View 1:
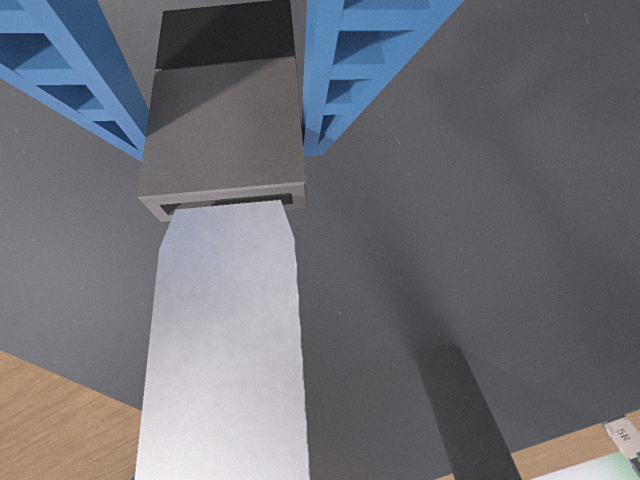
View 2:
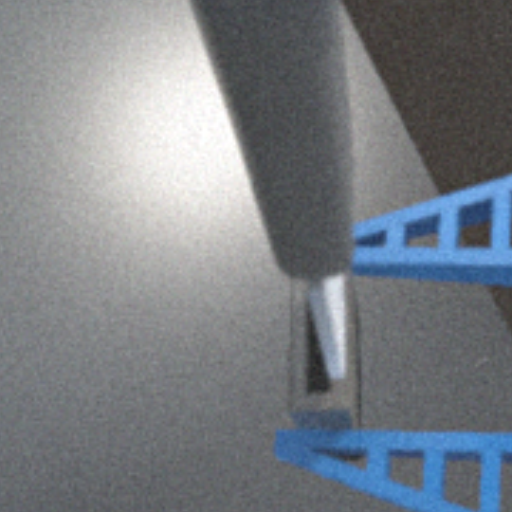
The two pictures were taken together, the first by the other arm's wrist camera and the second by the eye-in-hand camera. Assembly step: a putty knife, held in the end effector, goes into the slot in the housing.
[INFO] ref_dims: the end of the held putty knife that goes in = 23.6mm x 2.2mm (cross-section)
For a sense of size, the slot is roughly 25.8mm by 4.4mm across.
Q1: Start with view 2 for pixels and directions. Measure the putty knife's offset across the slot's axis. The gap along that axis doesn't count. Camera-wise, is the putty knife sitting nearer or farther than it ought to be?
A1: nearer
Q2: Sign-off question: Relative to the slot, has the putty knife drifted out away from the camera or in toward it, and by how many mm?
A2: In toward the camera, 1.9 mm
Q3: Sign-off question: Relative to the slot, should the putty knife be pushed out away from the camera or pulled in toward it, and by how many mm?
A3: Out away from the camera, 1.9 mm
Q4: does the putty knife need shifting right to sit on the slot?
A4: no
